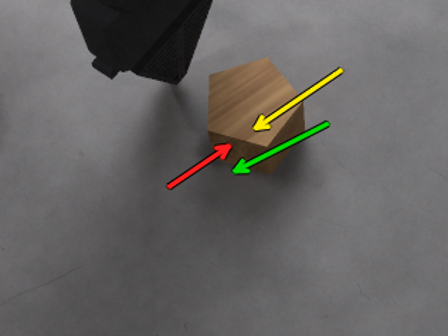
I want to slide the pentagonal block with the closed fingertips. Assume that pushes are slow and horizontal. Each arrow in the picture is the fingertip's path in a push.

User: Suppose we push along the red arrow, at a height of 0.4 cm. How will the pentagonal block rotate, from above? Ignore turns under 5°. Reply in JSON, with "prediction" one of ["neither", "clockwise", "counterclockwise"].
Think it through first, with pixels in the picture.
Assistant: The push goes from (169, 186) to (228, 146).
In the picture, it goes mostly right.
The center of mass is at (253, 116). Projected to the push's height, it's at (254, 128).
The push's line passes through the center of mass.
Pushing right, through the center of mass, slides it with almost no turn.
Answer: {"prediction": "neither"}
